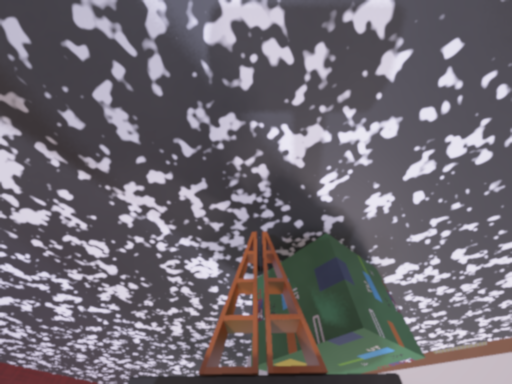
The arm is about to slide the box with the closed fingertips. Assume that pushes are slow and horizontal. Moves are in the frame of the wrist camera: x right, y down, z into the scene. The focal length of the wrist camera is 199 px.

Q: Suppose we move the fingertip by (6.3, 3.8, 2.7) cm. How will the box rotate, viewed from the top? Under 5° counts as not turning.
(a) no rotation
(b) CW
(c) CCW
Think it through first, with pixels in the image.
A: The push goes from (259, 234) to (346, 278).
In the image, it goes mostly right.
The center of mass is at (321, 311). Projected to the push's height, it's at (316, 289).
The push's line passes above the center of mass.
Pushing right, above the center of mass, turns it clockwise.
Answer: b

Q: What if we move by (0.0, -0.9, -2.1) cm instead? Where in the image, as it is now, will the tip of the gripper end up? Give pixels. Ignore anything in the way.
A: (260, 224)

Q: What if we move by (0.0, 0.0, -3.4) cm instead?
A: (261, 252)
